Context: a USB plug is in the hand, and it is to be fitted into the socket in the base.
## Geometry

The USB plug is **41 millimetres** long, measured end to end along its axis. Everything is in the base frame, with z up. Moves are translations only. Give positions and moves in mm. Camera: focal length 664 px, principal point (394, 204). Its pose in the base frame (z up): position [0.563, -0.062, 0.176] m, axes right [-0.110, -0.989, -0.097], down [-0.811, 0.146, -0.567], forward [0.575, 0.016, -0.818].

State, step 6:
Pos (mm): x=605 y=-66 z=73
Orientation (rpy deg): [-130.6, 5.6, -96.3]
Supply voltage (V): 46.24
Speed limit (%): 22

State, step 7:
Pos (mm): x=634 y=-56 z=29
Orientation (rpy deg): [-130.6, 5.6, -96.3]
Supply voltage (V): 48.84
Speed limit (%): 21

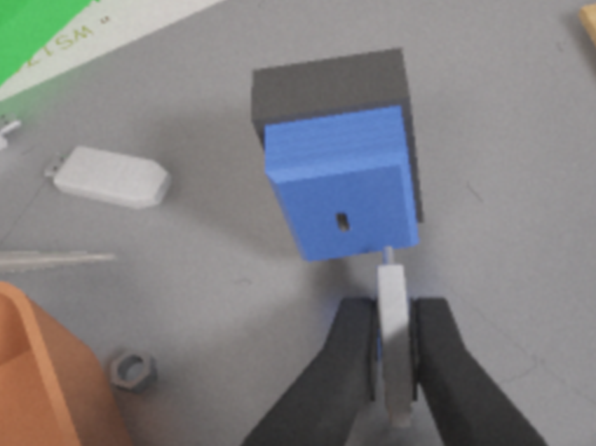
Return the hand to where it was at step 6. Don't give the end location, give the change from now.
x=-29 y=-10 z=44
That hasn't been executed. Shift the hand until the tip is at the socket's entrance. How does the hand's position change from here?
x=3 y=9 z=11
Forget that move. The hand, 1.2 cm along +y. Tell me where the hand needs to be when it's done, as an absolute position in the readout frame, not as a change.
x=634 y=-44 z=29
